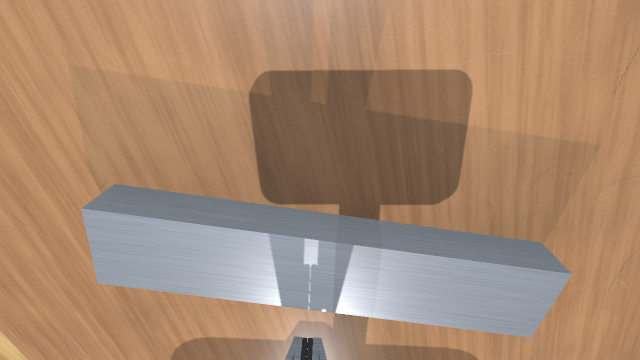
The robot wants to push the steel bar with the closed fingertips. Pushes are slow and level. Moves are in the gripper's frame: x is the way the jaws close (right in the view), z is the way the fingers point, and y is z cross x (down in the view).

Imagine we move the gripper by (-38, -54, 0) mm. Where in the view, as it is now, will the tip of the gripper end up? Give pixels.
(199, 231)

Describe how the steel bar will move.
It slides, and turns clockwise by about 20° (seen from above).
